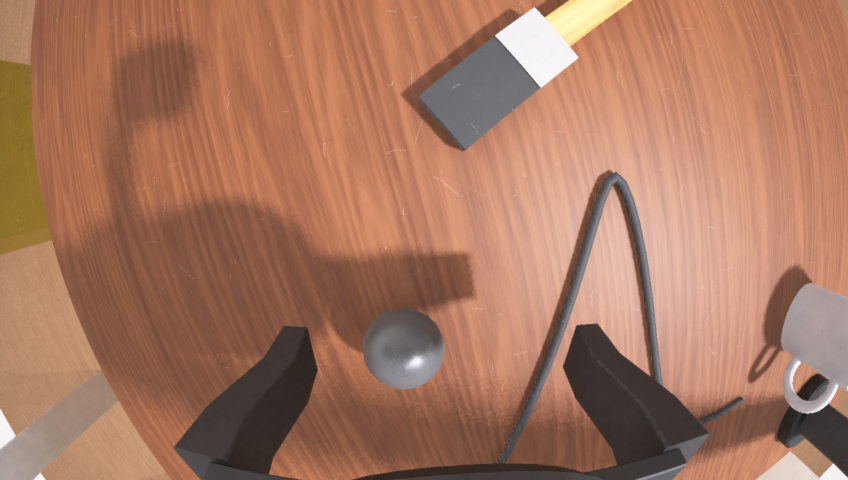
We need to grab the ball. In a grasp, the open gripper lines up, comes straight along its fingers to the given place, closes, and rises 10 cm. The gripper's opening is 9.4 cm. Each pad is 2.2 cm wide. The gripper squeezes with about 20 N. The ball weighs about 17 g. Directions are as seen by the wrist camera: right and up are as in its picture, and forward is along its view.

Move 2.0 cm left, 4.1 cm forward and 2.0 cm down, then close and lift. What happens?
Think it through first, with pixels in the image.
Open fingertips: (301, 361) and (495, 364)
Their height above the table: 1.9 cm
Way in: clear.
The fingers overlap it by 1.6 cm from their tips.
Width at the pads: 3.7 cm
Once gripped, the pads press on it about 10° from head-on.
Weight: about 17 g
Center of mass: (403, 348)
The pads can hold that.
Answer: It's held firmly, and lifts cleanly.
